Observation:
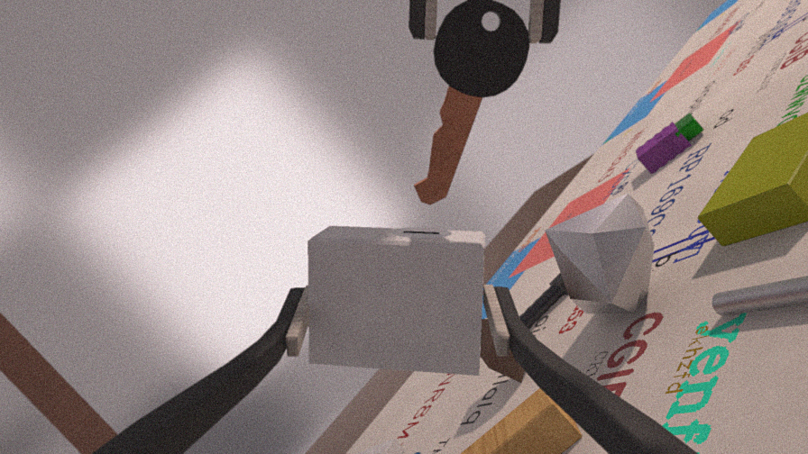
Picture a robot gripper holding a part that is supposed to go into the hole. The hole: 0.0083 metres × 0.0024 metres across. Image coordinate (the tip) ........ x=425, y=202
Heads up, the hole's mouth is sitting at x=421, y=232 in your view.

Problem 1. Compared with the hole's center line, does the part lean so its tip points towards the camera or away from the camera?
Away
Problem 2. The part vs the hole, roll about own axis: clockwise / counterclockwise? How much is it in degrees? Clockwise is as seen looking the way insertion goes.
Counterclockwise, 7°
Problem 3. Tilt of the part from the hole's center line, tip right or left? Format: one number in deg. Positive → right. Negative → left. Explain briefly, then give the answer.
Tip at x=425, y=202
30 mm back along its center line: x=470, y=76
If it were straight, that would be at x=428, y=69
The difference has a component of 42.0 px right
At about 4.52 px/mm, that's 42.0 / 4.52 = 9.3 mm
Its back end leans asin(9.3 / 30) = 18° that way, so its tip points left
=> -18
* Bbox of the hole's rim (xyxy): [402, 231, 439, 234]
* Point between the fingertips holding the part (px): x=481, y=40
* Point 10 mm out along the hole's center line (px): x=422, y=189
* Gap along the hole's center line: 6.8 mm
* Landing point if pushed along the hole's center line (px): x=425, y=231
